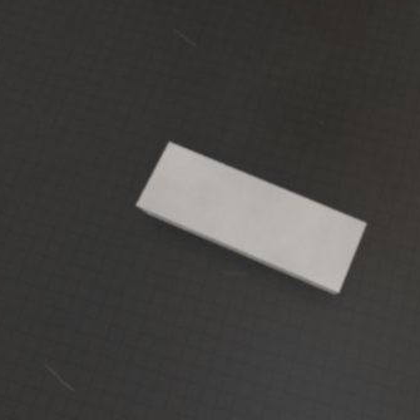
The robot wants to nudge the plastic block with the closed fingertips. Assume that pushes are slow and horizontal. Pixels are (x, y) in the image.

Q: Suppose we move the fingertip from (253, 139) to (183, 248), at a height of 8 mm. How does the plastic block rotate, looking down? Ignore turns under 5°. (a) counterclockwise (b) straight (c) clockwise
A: a
